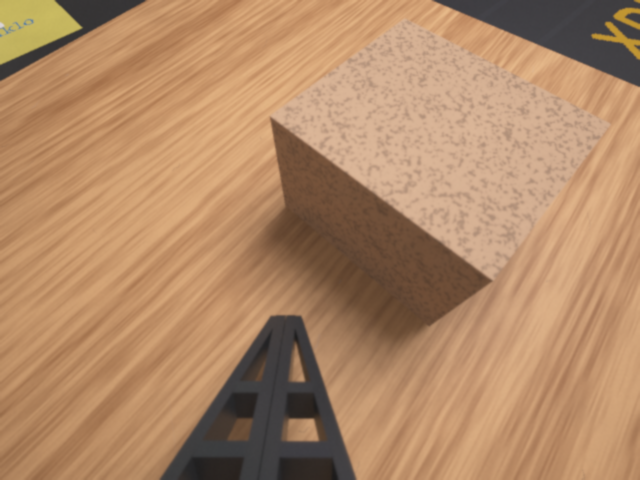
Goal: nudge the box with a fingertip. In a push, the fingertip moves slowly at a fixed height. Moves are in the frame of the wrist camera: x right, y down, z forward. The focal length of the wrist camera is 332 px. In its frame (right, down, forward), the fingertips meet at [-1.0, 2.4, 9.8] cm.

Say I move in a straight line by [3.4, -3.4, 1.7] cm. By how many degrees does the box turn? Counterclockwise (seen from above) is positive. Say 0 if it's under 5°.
0

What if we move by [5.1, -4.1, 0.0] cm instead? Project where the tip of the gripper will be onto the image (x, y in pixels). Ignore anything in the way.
[458, 182]
